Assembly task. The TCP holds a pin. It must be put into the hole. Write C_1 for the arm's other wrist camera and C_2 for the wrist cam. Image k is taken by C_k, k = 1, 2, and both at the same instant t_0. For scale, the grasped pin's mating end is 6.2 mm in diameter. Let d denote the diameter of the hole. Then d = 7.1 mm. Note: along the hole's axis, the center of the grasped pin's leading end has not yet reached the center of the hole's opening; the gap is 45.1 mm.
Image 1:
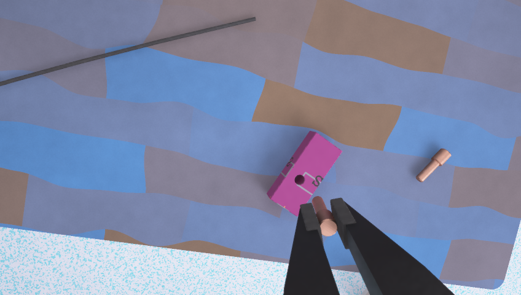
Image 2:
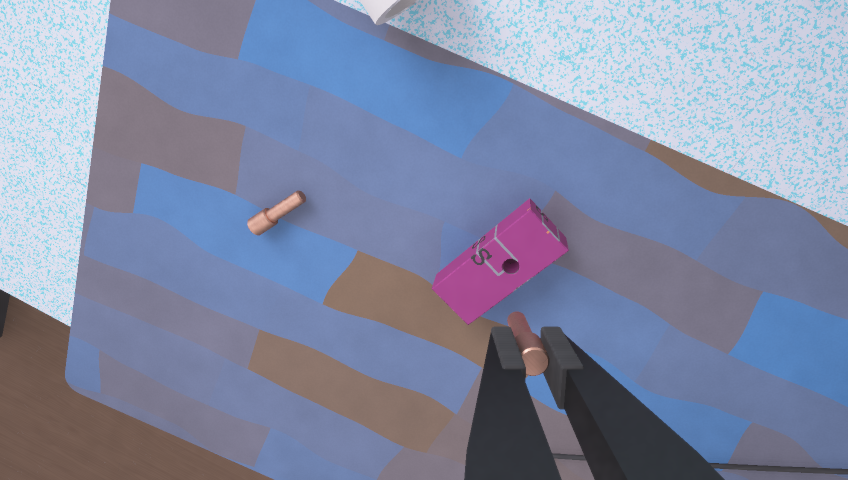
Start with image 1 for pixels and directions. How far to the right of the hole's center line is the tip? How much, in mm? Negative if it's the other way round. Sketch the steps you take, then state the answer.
Tip at (317, 200), hole at (299, 179)
Gap along the axis ≈ 45.1 mm
Pushed straight in, it lands at (296, 182)
Its miss has a component of 2.8 px left
Scale that way ≈ 1.41 px/mm
Offset = 2.8 / 1.41 = 2.0 mm
=> -2.0
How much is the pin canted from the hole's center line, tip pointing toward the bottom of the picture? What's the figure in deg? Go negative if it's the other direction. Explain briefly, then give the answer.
Tip at (317, 200)
30 mm back along its center line: (328, 227)
If it were straight, that would be at (337, 218)
The difference has a component of 9.5 px toward the bottom of the picture
At about 2.09 px/mm, that's 9.5 / 2.09 = 4.5 mm
Its back end leans asin(4.5 / 30) = 9° that way, so its tip points toward the top of the picture
=> -9
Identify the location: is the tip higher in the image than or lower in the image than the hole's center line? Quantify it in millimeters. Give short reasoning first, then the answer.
Tip at (317, 200), hole at (299, 179)
Gap along the axis ≈ 45.1 mm
Pushed straight in, it lands at (296, 182)
Its miss has a component of 2.9 px toward the bottom of the picture
Scale that way ≈ 1.42 px/mm
Offset = 2.9 / 1.42 = 2.0 mm
=> lower, 2.0 mm
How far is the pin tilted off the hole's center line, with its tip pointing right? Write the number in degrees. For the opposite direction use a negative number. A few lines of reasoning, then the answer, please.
Tip at (317, 200)
30 mm back along its center line: (328, 227)
If it were straight, that would be at (337, 218)
The difference has a component of 8.7 px left
At about 2.07 px/mm, that's 8.7 / 2.07 = 4.2 mm
Its back end leans asin(4.2 / 30) = 8° that way, so its tip points right
=> 8
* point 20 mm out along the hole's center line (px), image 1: (307, 186)
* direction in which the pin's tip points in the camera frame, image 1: [0.00, -0.26, 0.96]
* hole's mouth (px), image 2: (510, 266)
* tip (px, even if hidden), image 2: (516, 319)
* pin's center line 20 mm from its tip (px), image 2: (527, 346)
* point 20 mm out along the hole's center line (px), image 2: (510, 288)
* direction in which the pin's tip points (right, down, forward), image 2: [0.00, -0.26, 0.96]
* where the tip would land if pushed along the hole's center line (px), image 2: (516, 263)
